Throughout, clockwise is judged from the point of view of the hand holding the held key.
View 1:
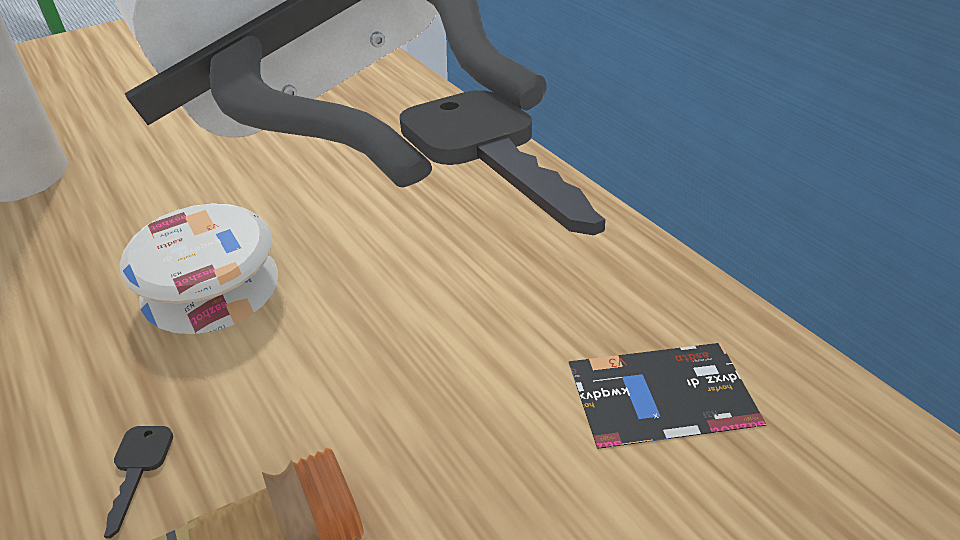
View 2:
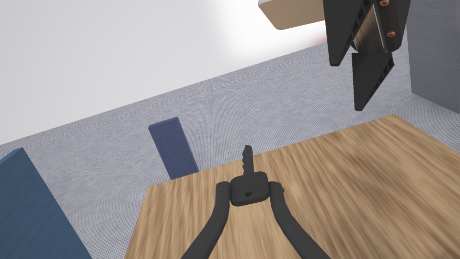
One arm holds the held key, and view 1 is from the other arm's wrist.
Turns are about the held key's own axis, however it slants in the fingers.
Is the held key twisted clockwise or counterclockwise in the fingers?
counterclockwise
